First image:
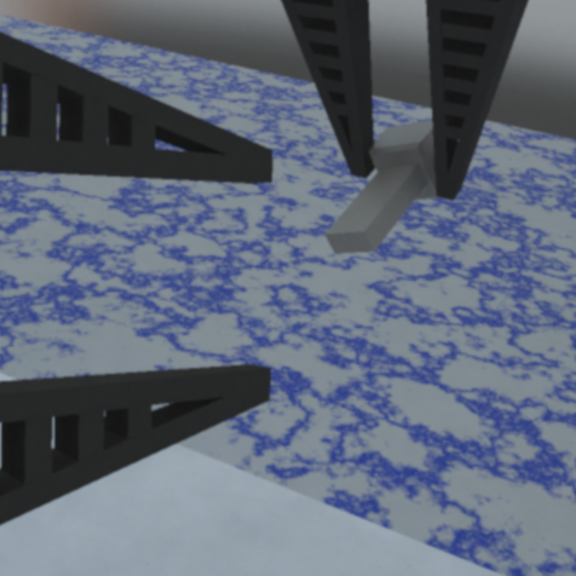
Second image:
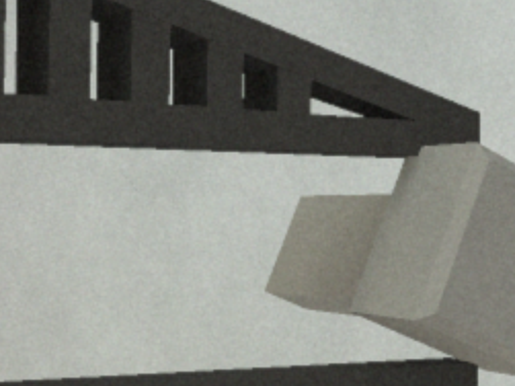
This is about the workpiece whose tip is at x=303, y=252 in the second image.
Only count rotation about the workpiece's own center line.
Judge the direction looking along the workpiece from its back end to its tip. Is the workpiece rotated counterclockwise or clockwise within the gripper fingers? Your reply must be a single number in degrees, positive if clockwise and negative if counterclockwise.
22.3

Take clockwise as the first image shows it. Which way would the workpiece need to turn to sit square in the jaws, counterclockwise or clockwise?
Clockwise

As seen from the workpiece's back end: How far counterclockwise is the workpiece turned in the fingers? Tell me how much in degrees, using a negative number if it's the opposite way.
-22.3
